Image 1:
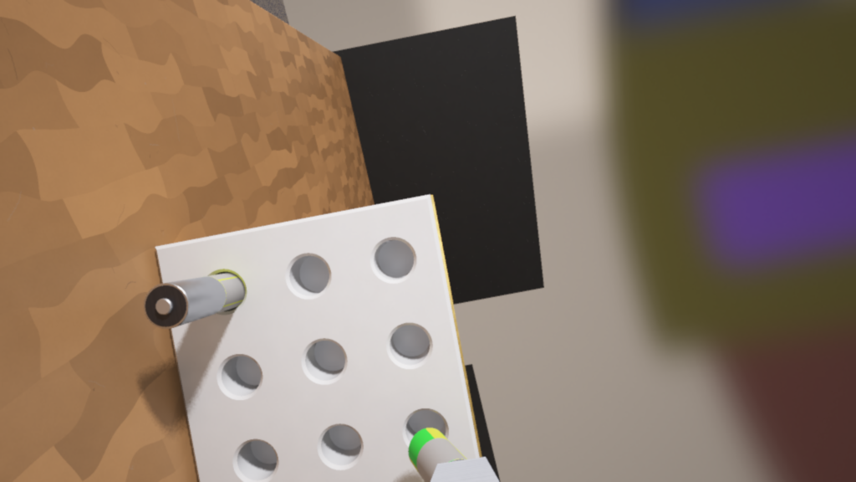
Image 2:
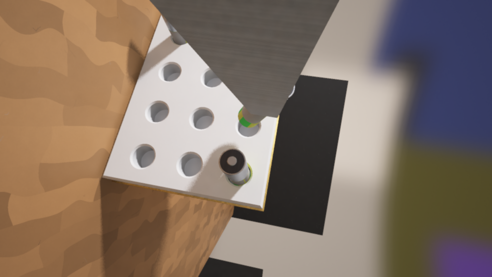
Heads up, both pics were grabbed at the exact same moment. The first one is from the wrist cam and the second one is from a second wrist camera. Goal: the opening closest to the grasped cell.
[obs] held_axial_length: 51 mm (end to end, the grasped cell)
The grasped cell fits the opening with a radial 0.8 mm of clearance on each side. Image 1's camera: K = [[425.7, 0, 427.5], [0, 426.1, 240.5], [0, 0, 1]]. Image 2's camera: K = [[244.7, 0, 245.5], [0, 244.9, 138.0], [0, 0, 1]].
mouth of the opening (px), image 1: (425, 431)
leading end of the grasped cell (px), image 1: (426, 448)
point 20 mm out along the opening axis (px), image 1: (424, 457)
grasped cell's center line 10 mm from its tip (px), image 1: (437, 460)
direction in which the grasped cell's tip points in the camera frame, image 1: [-0.34, 0.05, 0.94]
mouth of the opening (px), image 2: (248, 125)
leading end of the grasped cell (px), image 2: (248, 117)
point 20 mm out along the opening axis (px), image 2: (246, 114)
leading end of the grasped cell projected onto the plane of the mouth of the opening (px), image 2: (249, 125)
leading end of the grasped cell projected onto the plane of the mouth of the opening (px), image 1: (427, 429)
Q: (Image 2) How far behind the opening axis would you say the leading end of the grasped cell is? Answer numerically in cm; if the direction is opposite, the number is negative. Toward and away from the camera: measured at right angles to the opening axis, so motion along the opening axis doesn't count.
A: 0.0
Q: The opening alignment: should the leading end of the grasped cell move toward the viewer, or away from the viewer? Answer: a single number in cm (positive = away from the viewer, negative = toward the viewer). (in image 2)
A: 0.0
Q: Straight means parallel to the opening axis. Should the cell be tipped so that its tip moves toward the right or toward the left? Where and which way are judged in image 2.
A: Its tip should move toward the right.
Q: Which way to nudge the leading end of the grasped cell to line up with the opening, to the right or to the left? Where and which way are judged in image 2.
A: left
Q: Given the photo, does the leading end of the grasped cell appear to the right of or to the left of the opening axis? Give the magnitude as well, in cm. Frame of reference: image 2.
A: 0.1 cm right
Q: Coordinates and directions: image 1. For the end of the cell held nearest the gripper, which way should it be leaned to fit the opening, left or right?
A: left
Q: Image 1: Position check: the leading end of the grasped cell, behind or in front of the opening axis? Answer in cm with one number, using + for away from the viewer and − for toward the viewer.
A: -0.1
